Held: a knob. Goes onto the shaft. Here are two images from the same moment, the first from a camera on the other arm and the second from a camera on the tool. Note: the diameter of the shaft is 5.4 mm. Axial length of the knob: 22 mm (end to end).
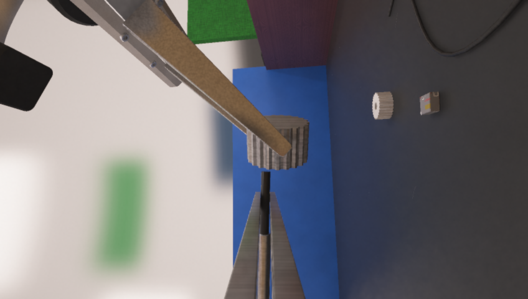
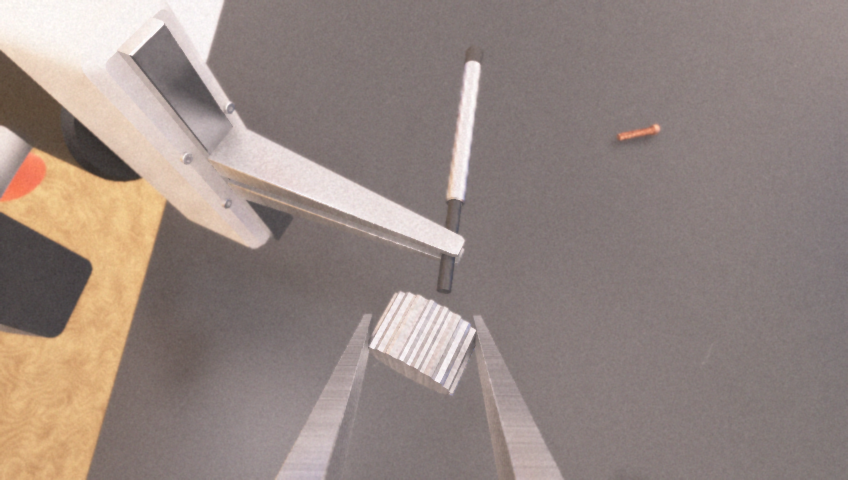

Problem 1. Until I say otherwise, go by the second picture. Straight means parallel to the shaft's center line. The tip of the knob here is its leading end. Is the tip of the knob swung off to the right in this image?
Yes.

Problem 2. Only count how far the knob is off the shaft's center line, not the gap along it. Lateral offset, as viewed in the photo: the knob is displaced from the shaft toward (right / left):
Left

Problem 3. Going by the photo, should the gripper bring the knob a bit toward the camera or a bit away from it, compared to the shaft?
A bit toward the camera, 6.6 mm.

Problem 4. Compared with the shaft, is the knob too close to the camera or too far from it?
Too far

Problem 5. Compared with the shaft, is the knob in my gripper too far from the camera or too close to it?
It's too far from the camera.
